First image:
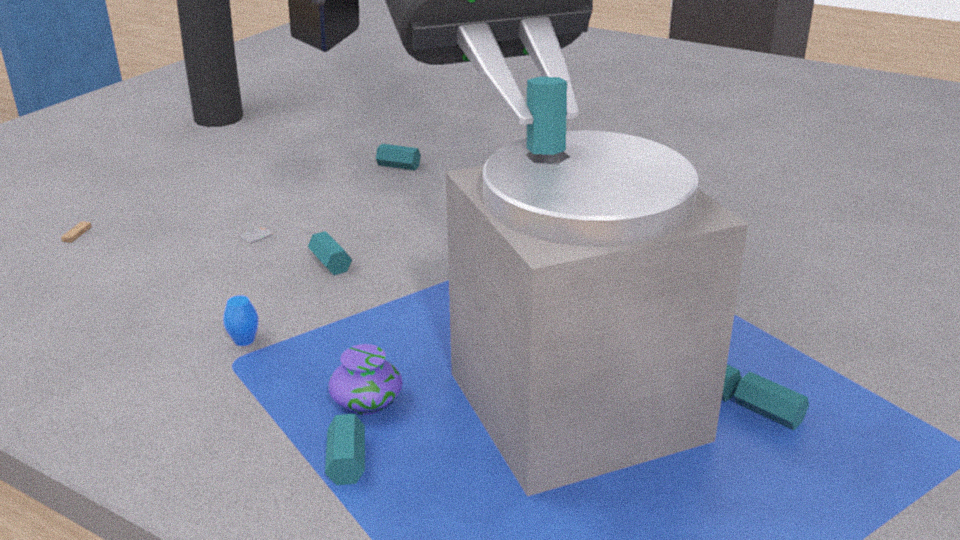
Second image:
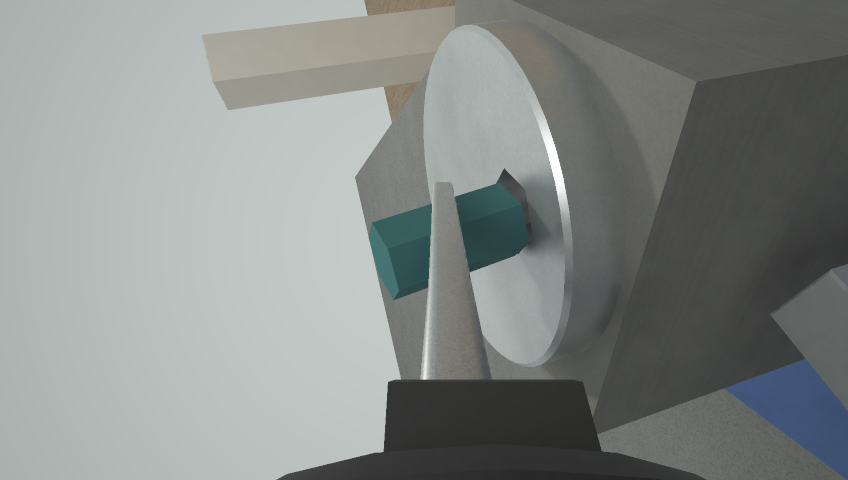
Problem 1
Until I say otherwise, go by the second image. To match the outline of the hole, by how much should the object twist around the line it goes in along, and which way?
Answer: Anticlockwise, 4.5°.

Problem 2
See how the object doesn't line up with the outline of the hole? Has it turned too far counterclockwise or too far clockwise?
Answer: clockwise

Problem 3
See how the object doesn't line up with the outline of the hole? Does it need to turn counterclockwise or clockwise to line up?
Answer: counterclockwise

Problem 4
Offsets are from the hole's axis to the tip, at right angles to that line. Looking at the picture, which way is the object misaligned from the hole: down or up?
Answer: Down

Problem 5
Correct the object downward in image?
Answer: No

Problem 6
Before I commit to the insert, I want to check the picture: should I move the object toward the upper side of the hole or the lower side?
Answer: Move it toward the upper side in the picture.

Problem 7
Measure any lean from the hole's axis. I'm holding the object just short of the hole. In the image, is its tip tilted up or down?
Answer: Up

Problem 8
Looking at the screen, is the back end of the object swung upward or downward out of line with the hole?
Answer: downward

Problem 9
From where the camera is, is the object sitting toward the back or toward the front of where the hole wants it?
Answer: front

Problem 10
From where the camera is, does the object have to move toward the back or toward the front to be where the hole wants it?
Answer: back

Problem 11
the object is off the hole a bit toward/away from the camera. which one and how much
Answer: toward, 1.8 mm

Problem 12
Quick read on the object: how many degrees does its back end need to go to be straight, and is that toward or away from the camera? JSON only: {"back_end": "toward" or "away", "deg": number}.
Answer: {"back_end": "away", "deg": 3.5}

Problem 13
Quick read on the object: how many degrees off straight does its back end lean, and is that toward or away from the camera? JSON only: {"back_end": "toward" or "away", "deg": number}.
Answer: {"back_end": "toward", "deg": 3.5}

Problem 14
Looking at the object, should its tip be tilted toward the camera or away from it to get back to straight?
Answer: toward
